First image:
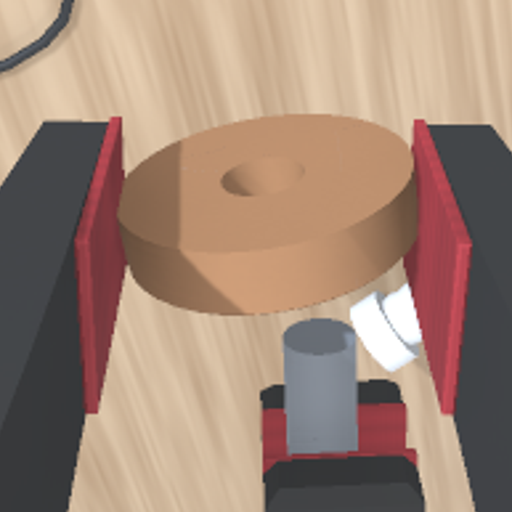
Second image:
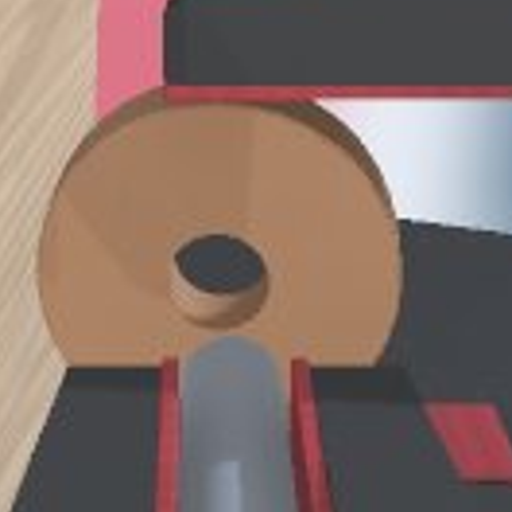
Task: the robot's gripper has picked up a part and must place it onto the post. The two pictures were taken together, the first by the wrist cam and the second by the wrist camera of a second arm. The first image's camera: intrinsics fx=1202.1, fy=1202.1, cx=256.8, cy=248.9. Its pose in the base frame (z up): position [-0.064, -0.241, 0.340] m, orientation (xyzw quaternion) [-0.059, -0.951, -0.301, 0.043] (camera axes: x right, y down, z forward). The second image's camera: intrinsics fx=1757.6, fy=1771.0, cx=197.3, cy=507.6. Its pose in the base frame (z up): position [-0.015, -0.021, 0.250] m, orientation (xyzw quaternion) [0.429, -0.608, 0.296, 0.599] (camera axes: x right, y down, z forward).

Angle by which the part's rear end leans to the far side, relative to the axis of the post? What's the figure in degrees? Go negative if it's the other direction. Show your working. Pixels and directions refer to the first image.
If it were straight, the part would be seen about 65° from end-on
It's seen about 62° from end-on
Its rear end leans 65 - 62 = 3° to the near side, so its leading end points to the far side
=> -3
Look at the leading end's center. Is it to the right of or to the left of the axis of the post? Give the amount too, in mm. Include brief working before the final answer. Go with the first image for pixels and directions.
Leading end at (272, 236), post at (319, 336)
Gap along the axis ≈ 12.3 mm
Pushed straight on, it lands at (277, 333)
Its miss has a component of 42.1 px left
Scale that way ≈ 8.78 px/mm
Offset = 42.1 / 8.78 = 4.8 mm
=> Left, 4.8 mm
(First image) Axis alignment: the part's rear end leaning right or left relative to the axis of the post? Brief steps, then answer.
Leading end at (272, 236)
10 mm back along its center line: (258, 154)
If it were straight, that would be at (268, 151)
The difference has a component of 10.0 px left
At about 9.42 px/mm, that's 10.0 / 9.42 = 1.1 mm
Its rear end leans asin(1.1 / 10) = 6° that way, so its leading end points right
=> Left
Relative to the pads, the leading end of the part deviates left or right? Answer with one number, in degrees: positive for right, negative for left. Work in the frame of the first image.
+10
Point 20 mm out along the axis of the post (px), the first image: (314, 172)
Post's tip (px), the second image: (231, 384)
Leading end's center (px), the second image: (217, 282)
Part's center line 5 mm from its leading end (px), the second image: (220, 260)
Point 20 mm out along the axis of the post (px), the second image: (227, 306)
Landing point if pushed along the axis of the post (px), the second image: (219, 329)
